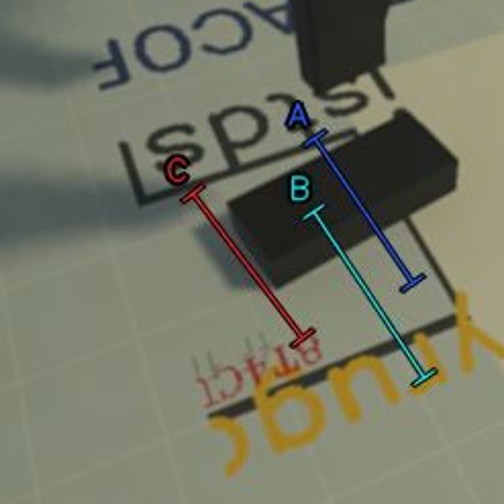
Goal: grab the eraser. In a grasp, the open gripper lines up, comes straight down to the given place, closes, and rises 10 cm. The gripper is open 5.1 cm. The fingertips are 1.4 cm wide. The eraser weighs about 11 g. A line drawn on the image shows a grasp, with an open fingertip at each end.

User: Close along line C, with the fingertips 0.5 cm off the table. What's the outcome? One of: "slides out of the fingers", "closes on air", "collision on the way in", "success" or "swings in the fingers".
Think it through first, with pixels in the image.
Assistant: Open fingertips: [192, 193] and [302, 338]
Way in: clear.
The fingers overlap it by 0.7 cm from their tips.
Width at the pads: 2.0 cm
Once gripped, the pads press on it head-on.
Weight: about 11 g
Center of mass: [346, 195], 2.6 cm horizontally from the middle of where it's gripped
The pads can hold that.
Answer: success
